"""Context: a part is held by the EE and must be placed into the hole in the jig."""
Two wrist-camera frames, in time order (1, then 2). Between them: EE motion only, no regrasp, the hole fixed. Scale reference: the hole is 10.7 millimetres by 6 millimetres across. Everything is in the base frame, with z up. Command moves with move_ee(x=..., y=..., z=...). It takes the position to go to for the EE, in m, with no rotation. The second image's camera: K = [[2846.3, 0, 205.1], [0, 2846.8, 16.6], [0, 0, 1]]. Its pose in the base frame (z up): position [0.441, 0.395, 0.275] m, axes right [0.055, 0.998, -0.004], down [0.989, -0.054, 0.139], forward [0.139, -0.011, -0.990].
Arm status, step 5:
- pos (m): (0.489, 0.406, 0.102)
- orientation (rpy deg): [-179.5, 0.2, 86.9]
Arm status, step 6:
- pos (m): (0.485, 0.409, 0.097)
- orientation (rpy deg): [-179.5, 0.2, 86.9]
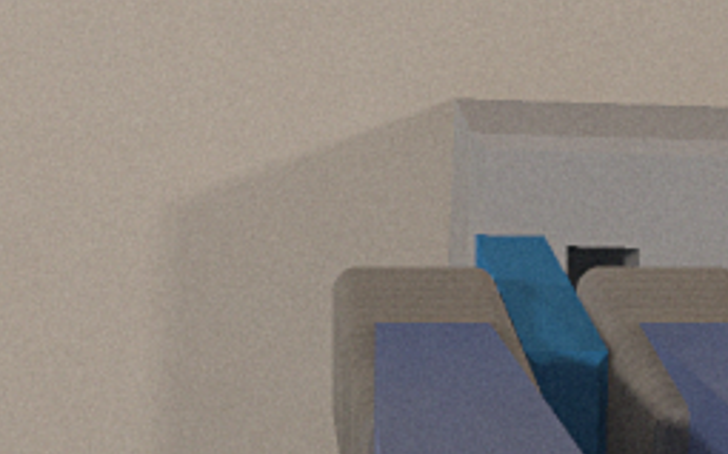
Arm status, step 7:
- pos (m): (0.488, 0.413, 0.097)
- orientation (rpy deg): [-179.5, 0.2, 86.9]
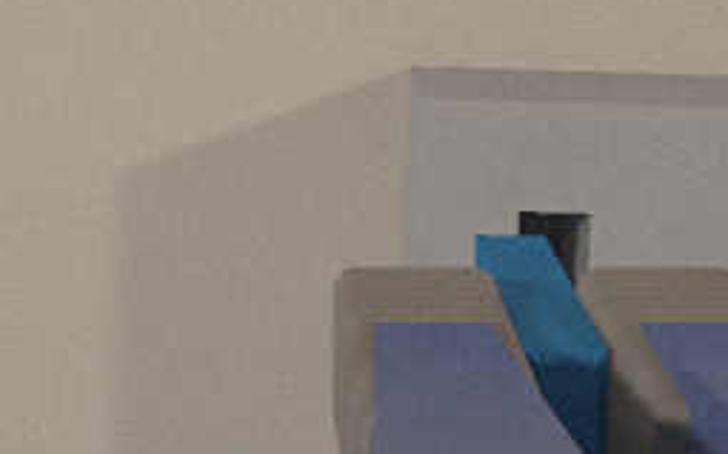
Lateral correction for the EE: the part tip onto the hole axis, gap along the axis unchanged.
move_ee(x=0.494, y=0.419, z=0.097)
